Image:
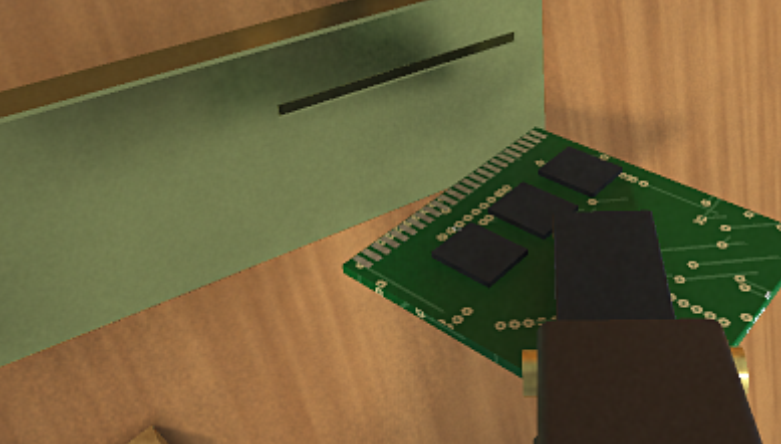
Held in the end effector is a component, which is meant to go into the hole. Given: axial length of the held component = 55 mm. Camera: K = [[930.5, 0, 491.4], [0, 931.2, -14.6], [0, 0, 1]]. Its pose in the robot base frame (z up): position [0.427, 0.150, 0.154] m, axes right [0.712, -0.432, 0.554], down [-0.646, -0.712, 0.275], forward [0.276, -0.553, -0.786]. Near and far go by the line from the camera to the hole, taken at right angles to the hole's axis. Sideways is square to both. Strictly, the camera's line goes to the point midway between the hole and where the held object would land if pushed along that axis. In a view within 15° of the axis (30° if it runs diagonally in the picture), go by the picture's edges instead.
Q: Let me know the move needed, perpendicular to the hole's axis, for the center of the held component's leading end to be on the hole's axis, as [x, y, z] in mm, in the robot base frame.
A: [10.5, 9.0, 0.0]

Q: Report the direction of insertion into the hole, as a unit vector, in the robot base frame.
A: [0.00, 0.00, -1.00]
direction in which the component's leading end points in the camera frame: [-0.78, -0.23, 0.58]

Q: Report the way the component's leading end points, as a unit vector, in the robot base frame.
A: [-0.25, 0.18, -0.95]

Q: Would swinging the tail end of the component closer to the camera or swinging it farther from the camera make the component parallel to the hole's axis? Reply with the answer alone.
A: closer

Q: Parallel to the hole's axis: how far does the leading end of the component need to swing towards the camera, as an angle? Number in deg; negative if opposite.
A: -13
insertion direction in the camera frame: [-0.55, -0.27, 0.79]
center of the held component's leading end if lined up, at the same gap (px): (469, 117)
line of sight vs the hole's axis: 36°
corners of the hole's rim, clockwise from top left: (280, 106), (514, 32), (514, 41), (281, 116)
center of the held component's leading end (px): (449, 191)
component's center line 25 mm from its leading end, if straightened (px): (533, 264)

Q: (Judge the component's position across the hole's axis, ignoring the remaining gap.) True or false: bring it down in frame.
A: False

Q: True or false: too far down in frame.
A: True
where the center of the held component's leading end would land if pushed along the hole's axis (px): (388, 139)
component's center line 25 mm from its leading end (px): (568, 247)

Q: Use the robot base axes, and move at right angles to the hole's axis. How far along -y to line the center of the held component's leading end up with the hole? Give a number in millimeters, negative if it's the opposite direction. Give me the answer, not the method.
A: -9
